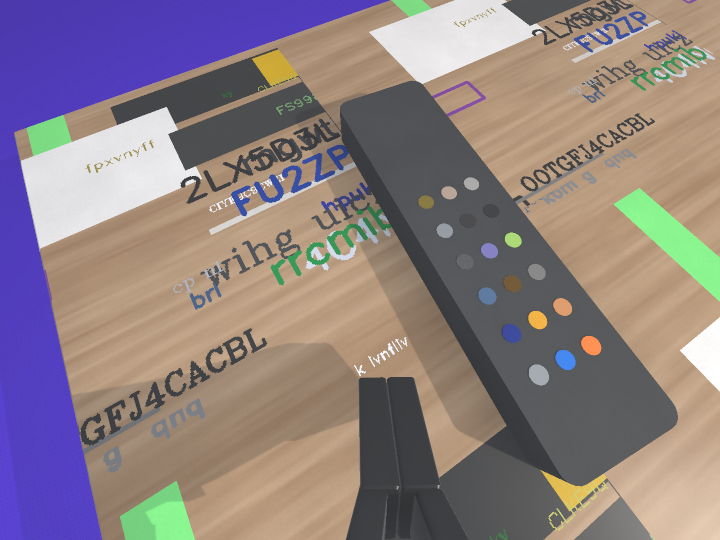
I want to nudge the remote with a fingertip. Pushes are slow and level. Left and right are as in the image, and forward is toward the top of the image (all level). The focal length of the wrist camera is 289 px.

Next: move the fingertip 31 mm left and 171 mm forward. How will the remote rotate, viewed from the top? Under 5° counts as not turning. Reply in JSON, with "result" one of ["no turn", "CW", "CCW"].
{"result": "no turn"}

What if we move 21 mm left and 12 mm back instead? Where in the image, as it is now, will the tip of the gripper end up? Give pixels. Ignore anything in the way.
[326, 440]

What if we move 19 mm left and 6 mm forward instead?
[333, 381]
